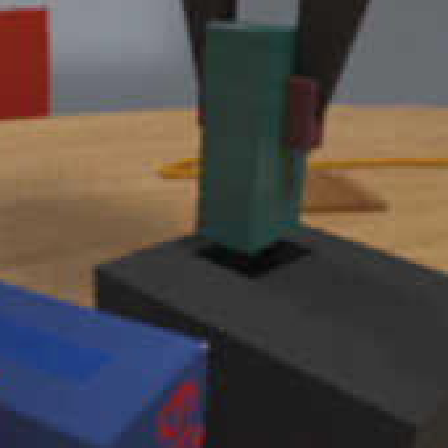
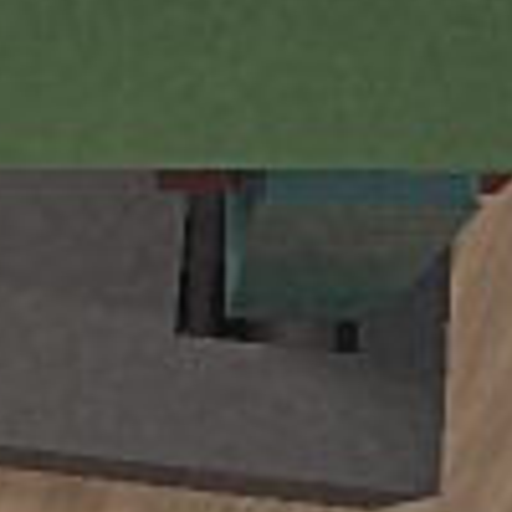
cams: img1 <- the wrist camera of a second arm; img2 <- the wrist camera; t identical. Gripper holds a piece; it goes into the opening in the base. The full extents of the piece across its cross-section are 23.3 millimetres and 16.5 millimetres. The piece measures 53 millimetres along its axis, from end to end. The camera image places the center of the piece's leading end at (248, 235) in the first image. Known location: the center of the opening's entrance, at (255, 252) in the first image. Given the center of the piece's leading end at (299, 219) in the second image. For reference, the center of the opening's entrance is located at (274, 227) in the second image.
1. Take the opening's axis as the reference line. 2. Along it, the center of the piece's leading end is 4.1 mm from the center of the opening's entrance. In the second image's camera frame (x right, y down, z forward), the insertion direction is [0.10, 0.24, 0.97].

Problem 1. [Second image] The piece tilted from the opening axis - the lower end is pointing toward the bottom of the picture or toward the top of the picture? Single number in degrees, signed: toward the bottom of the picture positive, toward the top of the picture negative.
0
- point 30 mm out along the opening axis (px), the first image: (264, 137)
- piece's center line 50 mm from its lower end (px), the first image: (264, 37)
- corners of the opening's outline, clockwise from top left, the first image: (189, 253), (257, 229), (317, 250), (253, 280)
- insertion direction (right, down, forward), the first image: [-0.03, 0.91, 0.42]
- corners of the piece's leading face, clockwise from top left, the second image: (232, 127), (364, 127), (369, 315), (233, 312)
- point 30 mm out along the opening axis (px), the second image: (303, 157)
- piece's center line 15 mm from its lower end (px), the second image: (313, 185)
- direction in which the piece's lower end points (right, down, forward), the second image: [0.11, 0.24, 0.96]
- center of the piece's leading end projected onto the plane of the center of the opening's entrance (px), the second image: (295, 227)
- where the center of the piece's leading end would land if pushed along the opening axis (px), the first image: (247, 249)
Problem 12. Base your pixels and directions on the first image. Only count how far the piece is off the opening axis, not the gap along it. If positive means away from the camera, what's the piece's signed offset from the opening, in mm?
+1.2 mm
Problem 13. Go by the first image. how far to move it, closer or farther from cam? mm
closer, 1.2 mm
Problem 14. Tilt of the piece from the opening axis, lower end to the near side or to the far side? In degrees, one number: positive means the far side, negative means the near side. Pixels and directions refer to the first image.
+1
